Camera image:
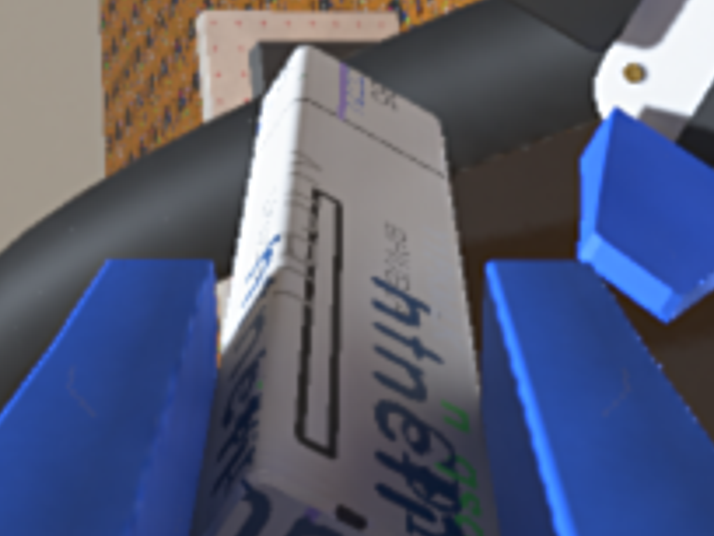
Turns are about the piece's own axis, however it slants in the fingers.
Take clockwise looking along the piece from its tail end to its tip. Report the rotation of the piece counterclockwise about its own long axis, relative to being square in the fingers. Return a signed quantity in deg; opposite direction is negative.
-31
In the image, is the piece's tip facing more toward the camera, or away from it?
Away
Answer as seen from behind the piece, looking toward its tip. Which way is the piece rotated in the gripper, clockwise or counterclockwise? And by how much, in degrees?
31 degrees clockwise
